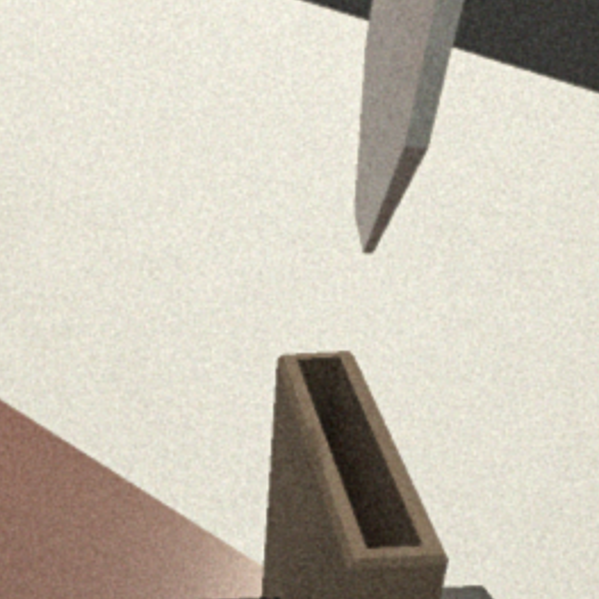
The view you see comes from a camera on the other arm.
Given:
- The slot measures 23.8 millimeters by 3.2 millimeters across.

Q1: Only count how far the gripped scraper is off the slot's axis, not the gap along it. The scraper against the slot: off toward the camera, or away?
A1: away
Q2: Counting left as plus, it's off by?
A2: 0.8 mm
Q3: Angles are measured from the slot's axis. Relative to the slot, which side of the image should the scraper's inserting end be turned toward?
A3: Right
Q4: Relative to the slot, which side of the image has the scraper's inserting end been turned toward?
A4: Left
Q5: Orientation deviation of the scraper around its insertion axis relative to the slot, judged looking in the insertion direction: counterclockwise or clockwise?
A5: clockwise
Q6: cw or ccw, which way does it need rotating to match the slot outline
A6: ccw
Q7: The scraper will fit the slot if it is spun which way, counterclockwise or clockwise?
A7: counterclockwise
